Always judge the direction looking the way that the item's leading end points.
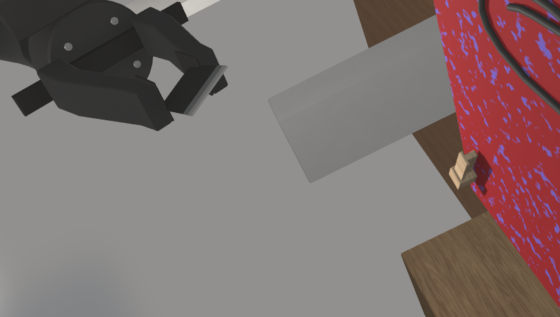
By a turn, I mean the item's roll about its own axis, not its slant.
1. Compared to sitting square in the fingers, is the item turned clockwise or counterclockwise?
Clockwise
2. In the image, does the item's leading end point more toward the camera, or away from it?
Toward
